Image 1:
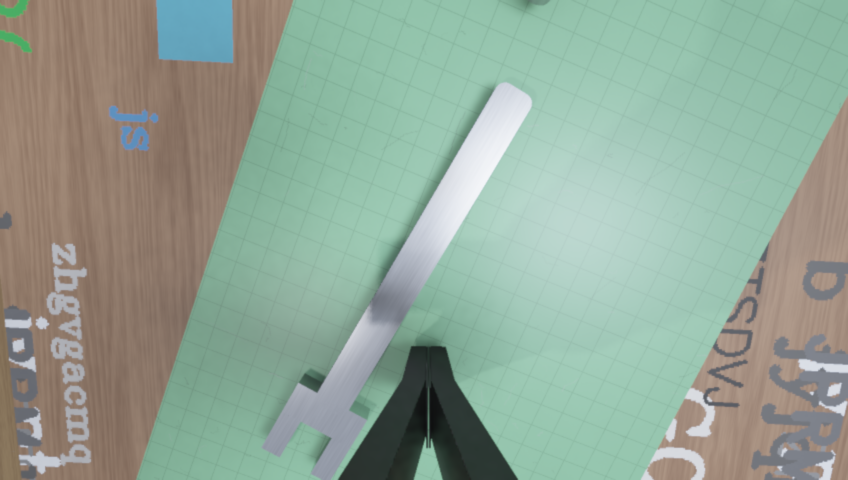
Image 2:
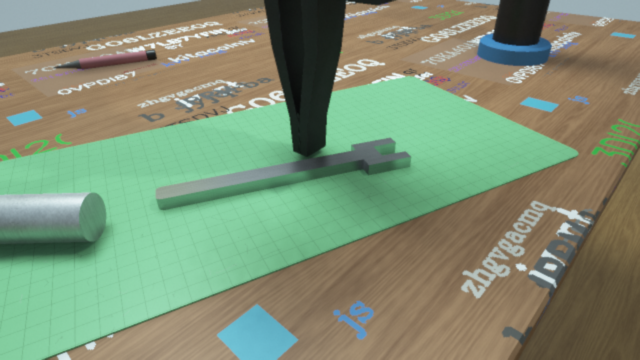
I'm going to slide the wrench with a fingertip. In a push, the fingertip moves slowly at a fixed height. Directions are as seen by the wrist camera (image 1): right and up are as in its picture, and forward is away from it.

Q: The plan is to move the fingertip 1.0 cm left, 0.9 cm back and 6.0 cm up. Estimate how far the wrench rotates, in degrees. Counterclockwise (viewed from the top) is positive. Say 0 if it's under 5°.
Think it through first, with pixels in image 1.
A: The push goes from (428, 371) to (405, 234).
In image 1, it goes mostly up.
The center of mass is at (389, 305).
The push's line passes right of the center of mass.
Pushing up, right of the center of mass, turns it counterclockwise.
Answer: 15

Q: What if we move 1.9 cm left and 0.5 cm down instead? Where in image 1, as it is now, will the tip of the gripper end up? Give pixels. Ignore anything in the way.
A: (384, 382)
